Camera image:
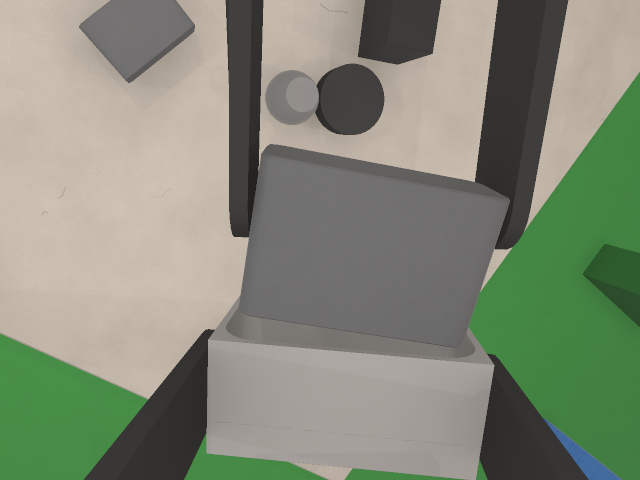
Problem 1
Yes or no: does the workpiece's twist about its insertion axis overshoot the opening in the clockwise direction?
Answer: No

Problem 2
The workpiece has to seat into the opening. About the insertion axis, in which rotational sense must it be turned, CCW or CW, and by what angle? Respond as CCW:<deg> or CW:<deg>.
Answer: CW:6

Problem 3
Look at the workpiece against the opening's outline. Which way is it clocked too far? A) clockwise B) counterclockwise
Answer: B

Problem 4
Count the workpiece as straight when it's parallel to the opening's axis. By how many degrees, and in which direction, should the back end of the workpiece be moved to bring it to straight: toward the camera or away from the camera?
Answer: 5°, away from the camera

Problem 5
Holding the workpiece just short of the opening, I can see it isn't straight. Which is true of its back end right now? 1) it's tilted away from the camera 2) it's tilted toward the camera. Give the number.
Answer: 2

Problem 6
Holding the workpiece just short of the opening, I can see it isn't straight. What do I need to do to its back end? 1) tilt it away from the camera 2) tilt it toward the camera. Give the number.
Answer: 1

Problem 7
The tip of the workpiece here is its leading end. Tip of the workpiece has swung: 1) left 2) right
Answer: 1

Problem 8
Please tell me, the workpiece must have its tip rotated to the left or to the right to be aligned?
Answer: To the right.

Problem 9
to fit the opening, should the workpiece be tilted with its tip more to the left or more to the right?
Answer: right

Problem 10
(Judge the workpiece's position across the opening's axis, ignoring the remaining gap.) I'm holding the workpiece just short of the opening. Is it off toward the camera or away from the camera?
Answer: It's off toward the camera.

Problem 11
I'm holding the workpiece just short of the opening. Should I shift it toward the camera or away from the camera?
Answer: I should shift it away from the camera.
